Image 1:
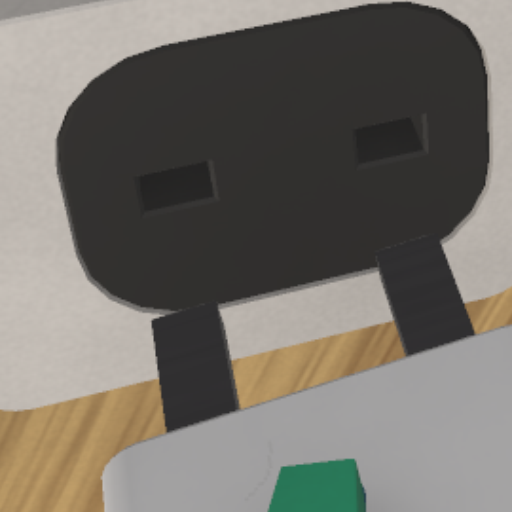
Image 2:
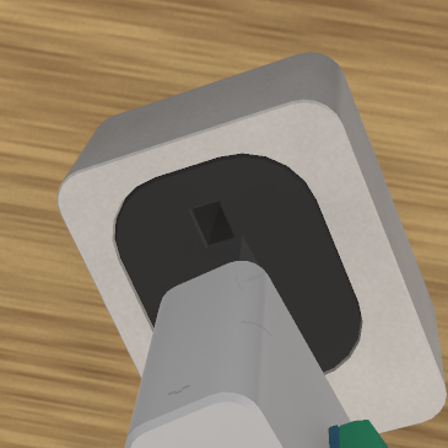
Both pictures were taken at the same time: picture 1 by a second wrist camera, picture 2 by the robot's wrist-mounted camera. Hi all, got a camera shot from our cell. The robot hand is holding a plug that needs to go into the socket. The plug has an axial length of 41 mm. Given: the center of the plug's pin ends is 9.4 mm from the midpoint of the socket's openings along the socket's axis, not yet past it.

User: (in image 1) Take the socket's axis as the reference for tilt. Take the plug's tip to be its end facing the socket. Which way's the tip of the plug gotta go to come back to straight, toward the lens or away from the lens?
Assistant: Away

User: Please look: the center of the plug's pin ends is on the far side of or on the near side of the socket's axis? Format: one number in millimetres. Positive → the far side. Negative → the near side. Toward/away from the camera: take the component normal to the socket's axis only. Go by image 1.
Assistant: 6.5

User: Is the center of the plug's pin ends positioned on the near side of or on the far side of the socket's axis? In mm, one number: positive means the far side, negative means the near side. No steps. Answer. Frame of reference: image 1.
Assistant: 6.5

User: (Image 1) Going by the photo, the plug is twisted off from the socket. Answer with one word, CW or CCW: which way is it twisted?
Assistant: CCW

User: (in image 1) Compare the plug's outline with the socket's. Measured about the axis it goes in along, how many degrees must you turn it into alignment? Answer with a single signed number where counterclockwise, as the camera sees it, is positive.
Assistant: -6 degrees

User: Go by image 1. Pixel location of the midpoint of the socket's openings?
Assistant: (285, 165)

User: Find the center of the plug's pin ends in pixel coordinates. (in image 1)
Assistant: (298, 285)

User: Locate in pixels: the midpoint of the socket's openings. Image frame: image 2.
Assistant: (237, 280)

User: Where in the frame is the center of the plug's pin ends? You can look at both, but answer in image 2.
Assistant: (273, 312)

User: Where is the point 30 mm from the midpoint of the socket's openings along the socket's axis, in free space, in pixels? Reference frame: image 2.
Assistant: (208, 420)

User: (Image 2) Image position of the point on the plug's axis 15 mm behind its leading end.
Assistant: (270, 381)

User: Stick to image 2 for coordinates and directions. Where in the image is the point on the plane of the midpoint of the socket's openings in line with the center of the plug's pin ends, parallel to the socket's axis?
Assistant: (278, 275)

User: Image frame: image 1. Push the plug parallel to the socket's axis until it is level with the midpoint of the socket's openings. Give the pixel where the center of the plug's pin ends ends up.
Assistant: (280, 217)
